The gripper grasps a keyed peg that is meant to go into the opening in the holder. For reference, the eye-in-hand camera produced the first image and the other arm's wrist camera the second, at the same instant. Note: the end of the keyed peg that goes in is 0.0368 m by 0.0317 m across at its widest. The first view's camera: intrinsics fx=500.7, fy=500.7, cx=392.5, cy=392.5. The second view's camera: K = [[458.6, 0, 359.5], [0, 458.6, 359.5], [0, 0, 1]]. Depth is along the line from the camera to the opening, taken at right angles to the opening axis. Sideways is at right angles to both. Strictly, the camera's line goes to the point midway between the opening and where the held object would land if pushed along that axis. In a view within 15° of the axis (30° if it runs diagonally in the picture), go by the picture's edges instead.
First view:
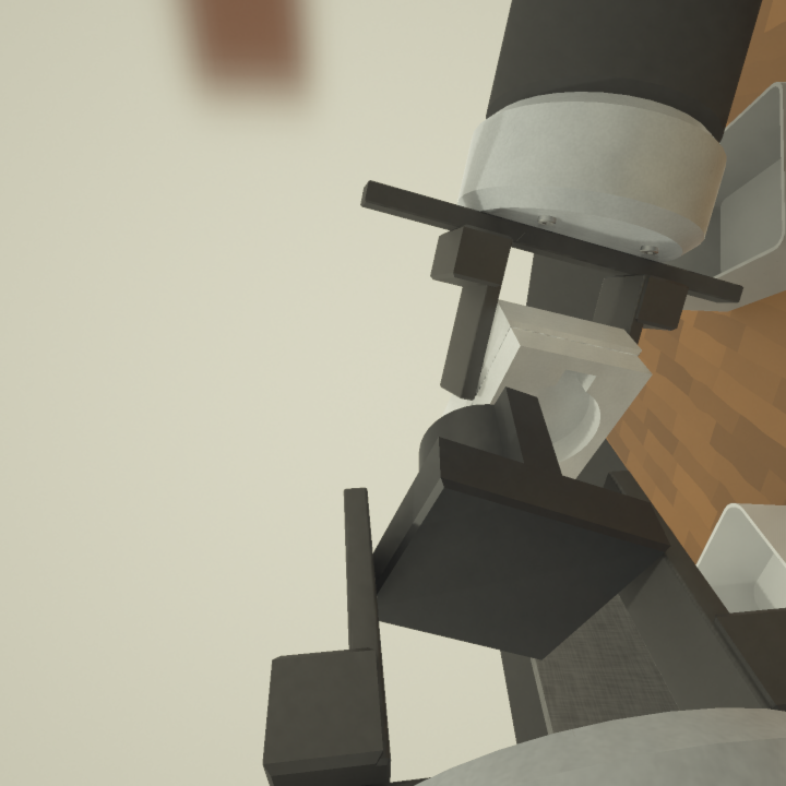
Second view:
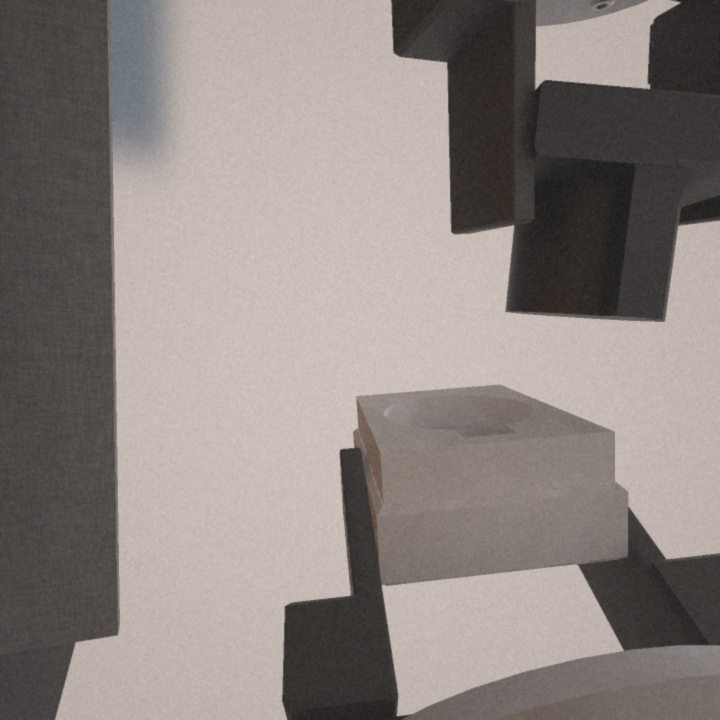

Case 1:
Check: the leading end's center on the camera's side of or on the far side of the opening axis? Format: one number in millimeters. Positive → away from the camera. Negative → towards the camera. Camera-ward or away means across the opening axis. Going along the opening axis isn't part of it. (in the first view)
-21.0
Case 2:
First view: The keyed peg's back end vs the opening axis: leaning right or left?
left
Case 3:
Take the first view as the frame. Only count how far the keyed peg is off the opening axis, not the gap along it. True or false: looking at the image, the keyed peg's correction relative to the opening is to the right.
True
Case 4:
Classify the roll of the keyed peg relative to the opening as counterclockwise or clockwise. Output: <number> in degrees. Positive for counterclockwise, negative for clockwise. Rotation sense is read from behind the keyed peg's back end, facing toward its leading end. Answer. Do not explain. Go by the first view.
-4
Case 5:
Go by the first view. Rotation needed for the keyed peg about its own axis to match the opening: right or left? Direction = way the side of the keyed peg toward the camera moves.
left
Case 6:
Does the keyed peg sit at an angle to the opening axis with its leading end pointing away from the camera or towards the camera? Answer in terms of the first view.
away
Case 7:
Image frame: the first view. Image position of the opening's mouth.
(545, 429)
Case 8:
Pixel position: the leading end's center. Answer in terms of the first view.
(481, 453)
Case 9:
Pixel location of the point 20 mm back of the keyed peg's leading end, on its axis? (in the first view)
(490, 515)
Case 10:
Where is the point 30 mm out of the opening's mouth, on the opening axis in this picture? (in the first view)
(583, 508)
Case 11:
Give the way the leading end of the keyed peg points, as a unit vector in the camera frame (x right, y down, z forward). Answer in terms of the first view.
[0.04, -0.59, 0.81]
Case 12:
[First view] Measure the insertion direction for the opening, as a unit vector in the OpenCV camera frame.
[-0.09, -0.62, 0.78]
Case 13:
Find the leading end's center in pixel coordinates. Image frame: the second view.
(579, 316)
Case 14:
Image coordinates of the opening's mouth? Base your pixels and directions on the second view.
(455, 409)
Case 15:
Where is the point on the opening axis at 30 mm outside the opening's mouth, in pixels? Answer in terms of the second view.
(450, 277)
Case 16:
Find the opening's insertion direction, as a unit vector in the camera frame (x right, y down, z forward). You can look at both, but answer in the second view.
[0.06, 0.99, 0.11]
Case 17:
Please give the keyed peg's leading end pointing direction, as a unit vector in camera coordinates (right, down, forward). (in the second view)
[-0.07, 0.99, 0.10]
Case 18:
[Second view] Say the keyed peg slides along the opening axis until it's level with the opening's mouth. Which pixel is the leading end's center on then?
(580, 403)
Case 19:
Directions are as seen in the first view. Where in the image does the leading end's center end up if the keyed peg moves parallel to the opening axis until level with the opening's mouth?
(465, 404)
